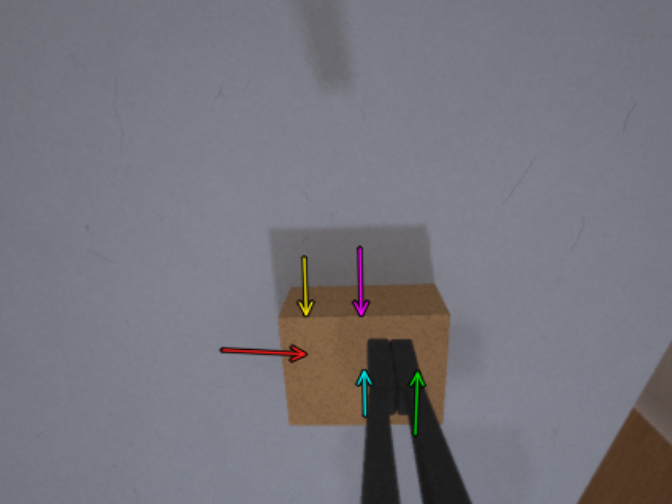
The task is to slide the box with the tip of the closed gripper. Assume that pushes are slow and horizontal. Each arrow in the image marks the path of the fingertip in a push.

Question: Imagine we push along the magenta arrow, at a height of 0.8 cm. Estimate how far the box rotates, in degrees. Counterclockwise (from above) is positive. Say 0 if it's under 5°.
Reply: 0
